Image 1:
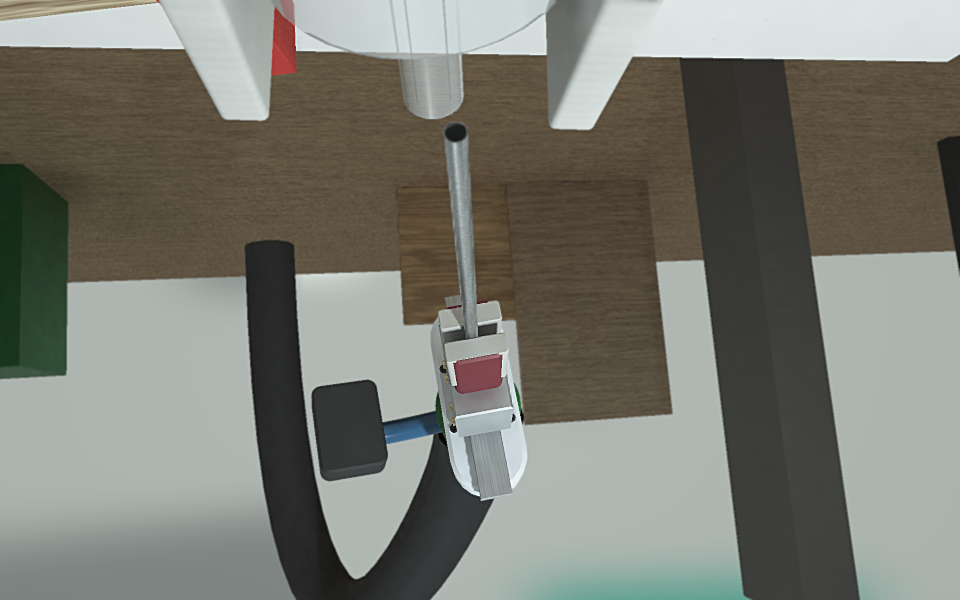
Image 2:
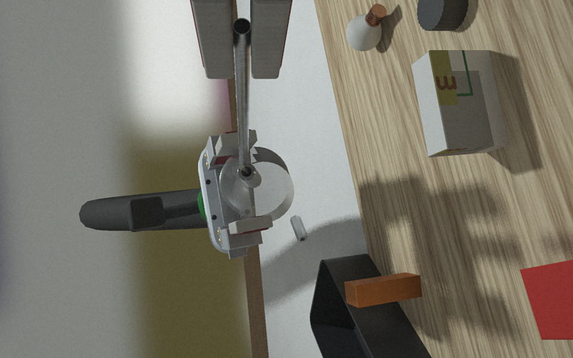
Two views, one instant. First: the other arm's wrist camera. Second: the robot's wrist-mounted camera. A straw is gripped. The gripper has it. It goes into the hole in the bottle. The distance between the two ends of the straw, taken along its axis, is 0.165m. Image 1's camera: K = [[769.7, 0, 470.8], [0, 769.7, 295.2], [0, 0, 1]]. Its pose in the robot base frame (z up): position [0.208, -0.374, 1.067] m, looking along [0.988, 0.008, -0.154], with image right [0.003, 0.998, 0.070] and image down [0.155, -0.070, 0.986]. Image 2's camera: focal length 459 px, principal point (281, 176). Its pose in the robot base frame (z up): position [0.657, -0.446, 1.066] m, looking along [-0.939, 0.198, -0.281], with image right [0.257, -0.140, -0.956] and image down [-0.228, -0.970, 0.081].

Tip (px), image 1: (455, 132)
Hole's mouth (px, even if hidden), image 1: (433, 97)
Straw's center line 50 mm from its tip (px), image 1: (462, 225)
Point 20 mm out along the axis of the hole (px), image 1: (439, 159)
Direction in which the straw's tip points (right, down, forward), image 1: [-0.02, -0.33, -0.94]
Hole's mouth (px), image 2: (246, 171)
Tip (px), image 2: (243, 161)
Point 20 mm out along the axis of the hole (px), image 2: (241, 165)
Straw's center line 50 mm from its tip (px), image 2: (243, 138)
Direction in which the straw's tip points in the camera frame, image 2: [-0.08, 0.22, 0.97]
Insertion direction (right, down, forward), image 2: [0.09, 0.19, 0.98]
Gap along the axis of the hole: 12.0 mm
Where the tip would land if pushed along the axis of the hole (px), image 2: (246, 165)
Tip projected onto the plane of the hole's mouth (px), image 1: (453, 93)
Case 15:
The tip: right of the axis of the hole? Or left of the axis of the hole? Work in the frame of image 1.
Right
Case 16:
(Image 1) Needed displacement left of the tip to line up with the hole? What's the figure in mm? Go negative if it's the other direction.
4.1
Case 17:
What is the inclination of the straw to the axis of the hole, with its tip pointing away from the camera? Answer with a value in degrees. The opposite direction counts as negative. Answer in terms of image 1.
-10
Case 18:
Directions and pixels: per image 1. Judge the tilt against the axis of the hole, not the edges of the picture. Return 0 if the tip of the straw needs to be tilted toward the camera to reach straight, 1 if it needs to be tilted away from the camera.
1
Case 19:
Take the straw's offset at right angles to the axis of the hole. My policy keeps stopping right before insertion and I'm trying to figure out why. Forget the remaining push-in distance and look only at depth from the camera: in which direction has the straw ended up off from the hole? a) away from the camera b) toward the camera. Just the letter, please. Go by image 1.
a
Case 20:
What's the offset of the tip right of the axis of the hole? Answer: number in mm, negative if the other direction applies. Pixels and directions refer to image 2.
0.2
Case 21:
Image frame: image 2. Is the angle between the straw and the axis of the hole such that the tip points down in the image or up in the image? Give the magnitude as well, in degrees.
Down, 2°
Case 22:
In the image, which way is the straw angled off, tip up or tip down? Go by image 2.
Tip down
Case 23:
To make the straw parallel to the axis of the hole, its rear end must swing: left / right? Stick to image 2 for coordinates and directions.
Left
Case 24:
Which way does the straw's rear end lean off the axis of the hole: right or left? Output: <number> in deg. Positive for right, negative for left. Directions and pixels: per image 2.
9
